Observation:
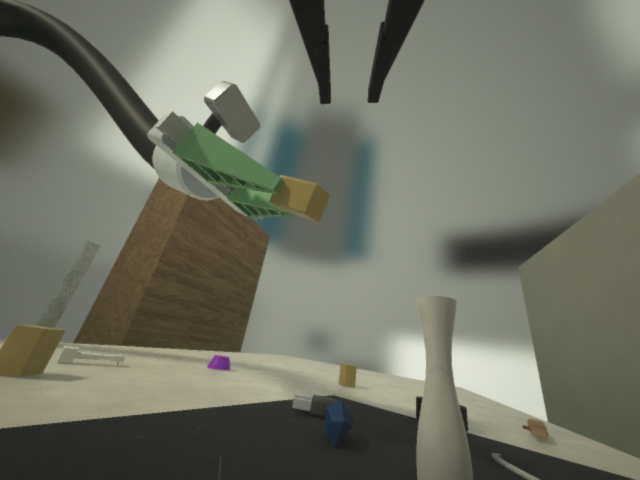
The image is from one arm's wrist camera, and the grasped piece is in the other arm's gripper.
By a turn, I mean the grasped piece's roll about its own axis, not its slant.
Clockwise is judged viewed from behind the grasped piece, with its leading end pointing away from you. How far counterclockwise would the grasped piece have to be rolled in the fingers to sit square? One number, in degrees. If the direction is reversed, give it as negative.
14.0
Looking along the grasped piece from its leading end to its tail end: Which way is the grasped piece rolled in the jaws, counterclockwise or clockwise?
counterclockwise
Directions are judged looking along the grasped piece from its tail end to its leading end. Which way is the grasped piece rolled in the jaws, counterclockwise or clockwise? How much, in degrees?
clockwise, 14.0°
